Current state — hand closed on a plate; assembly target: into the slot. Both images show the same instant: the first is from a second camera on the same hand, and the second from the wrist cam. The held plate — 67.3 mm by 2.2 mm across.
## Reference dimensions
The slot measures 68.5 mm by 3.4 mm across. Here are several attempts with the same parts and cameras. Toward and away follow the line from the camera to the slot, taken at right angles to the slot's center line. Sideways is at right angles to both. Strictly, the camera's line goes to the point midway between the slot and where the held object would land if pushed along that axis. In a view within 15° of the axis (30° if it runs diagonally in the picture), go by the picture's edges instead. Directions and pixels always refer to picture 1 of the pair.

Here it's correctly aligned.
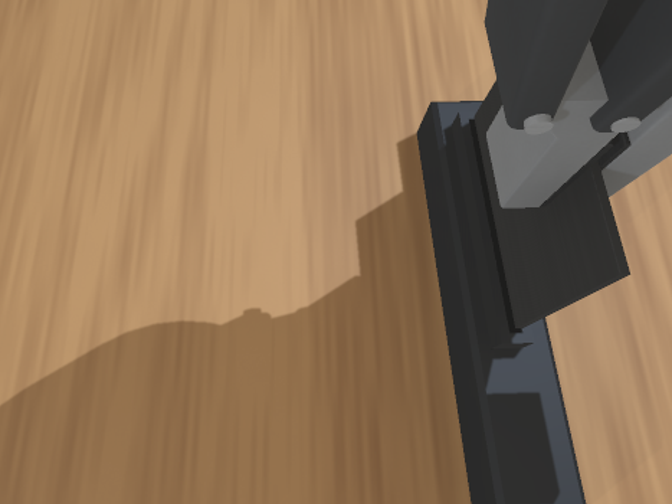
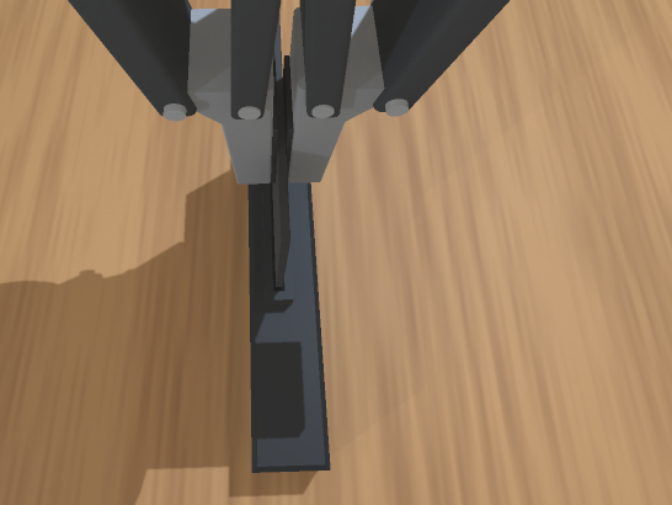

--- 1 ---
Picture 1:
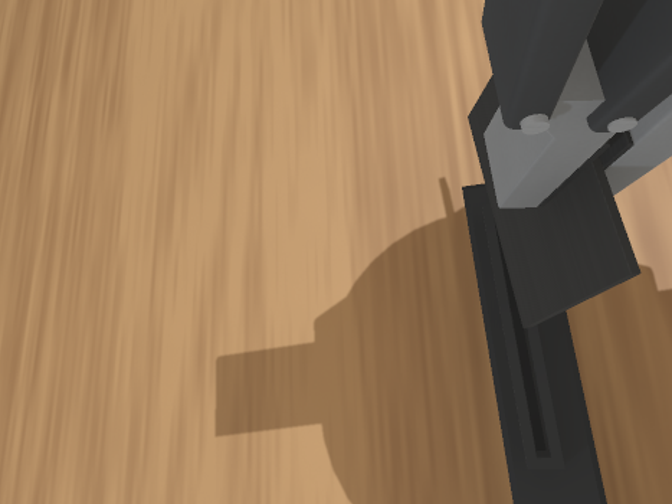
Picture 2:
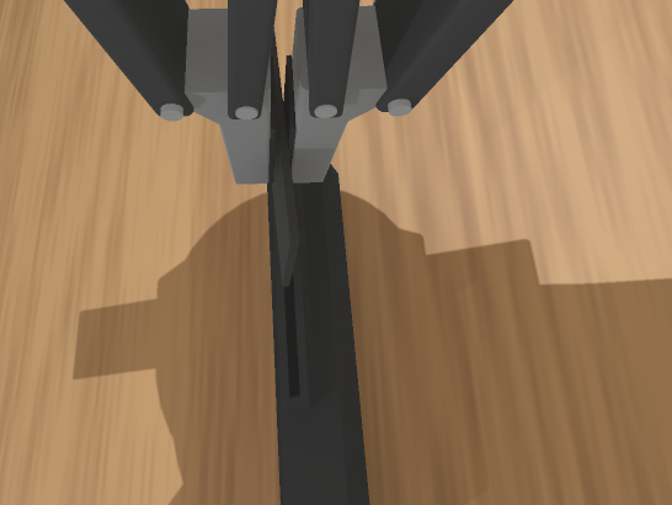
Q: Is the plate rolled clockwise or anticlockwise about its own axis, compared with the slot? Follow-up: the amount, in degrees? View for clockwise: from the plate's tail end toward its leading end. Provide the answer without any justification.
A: 3.6° anticlockwise
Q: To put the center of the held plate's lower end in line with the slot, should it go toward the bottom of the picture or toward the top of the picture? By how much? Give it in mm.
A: 32.1 mm down
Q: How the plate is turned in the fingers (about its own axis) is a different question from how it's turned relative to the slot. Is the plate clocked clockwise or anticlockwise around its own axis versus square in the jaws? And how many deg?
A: 3.6° anticlockwise
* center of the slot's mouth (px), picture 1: (520, 326)
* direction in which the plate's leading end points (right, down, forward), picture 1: [0.00, 0.43, 0.90]

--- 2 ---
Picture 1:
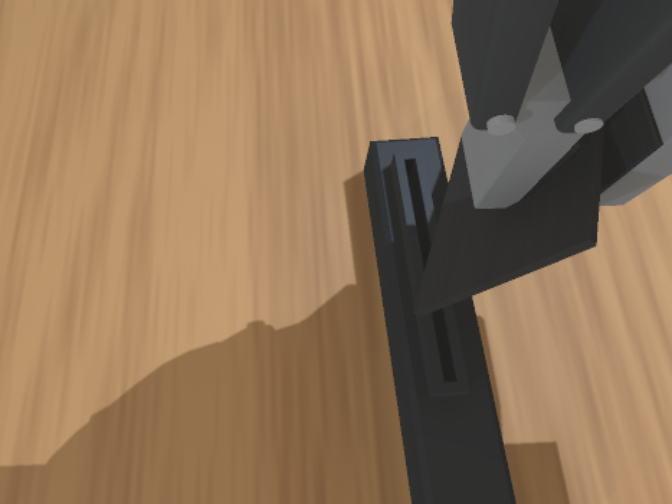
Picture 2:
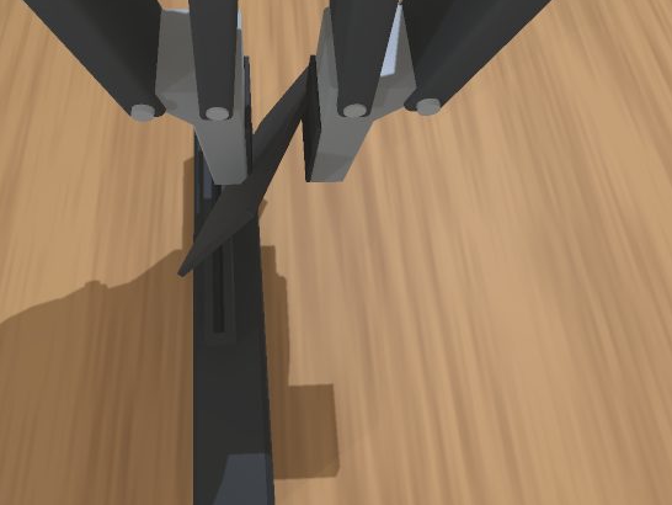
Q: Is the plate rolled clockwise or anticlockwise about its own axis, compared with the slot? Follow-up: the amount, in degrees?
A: 28.1° clockwise
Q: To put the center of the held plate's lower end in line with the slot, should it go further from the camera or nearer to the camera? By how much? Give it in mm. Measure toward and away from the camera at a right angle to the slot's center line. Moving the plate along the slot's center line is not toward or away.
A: 10.7 mm nearer
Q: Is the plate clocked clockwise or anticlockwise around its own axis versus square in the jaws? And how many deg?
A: 25.8° clockwise
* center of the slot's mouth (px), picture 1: (428, 260)
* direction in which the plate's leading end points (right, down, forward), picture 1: [-0.41, 0.44, 0.80]

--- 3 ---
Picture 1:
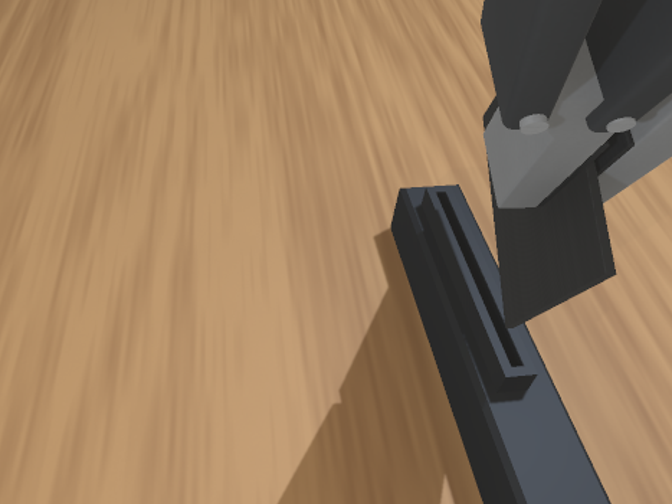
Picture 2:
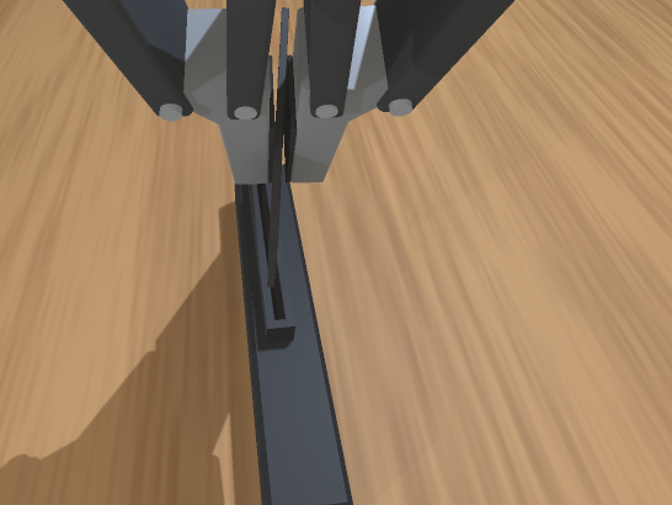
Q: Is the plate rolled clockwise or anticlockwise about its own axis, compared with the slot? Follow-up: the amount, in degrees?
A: 9.2° clockwise
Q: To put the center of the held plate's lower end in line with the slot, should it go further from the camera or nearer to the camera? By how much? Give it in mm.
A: 3.9 mm nearer
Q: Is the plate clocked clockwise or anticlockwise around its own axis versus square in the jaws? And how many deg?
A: 4.8° clockwise
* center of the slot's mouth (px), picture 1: (474, 267)
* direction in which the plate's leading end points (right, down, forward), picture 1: [0.00, 0.43, 0.90]

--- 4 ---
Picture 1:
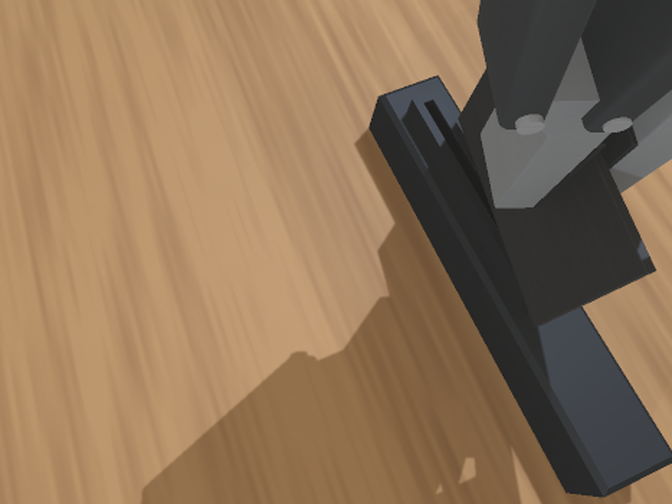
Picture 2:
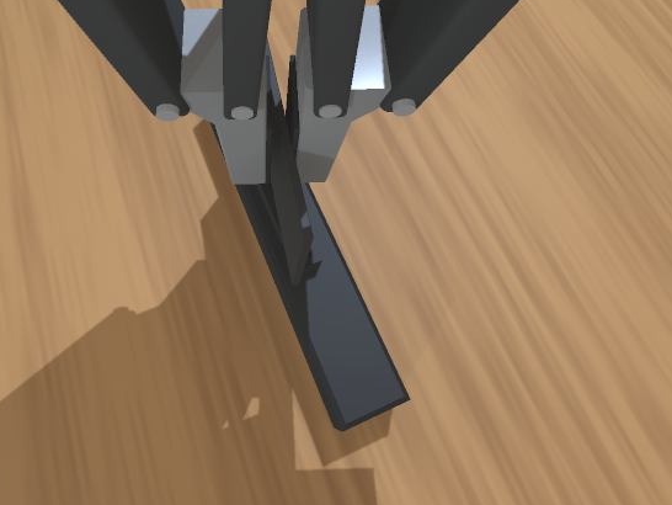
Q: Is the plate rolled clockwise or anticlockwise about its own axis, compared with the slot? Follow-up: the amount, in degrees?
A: 11.4° clockwise
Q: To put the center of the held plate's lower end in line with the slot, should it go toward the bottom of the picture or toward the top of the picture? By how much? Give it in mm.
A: 8.2 mm up
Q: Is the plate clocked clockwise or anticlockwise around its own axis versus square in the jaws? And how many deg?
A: 9.0° anticlockwise
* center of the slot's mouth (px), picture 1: (482, 190)
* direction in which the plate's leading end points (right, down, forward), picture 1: [0.00, 0.43, 0.90]
